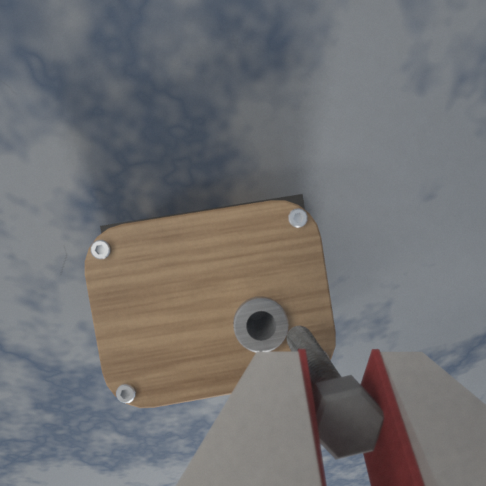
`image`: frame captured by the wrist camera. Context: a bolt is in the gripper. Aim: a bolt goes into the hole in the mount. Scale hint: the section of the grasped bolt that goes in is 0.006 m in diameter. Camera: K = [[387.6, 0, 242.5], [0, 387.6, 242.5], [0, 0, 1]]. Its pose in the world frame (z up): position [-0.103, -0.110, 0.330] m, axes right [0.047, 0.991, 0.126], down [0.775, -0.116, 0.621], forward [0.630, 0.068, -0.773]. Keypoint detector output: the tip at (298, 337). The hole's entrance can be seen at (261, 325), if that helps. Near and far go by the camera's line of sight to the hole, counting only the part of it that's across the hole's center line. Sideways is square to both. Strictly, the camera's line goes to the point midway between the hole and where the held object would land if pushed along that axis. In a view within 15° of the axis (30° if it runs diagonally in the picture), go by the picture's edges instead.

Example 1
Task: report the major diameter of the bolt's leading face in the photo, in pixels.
25
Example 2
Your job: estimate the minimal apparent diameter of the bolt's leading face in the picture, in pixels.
24
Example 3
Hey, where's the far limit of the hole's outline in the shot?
(267, 339)
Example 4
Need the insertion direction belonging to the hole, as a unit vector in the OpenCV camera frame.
[-0.04, -0.03, 1.00]
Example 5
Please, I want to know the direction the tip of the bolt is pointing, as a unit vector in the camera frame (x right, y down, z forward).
[-0.04, -0.09, 1.00]
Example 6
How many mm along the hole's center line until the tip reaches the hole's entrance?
Hard to tell when looking along the axis: probably 4 to 15 mm. A look from the side would settle it.
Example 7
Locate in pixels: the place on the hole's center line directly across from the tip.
(264, 334)
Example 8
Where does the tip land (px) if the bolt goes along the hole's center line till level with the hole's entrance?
(293, 328)
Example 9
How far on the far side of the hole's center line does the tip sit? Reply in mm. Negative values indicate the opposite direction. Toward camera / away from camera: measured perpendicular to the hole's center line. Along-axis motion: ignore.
+4.3
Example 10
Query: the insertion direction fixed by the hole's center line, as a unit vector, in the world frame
[0.60, 0.03, -0.80]
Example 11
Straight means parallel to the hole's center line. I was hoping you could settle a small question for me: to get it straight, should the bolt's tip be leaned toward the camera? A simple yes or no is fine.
No
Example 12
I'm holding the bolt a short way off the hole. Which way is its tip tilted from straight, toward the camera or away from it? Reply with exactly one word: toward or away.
toward
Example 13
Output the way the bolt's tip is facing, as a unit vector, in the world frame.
[0.56, 0.03, -0.83]
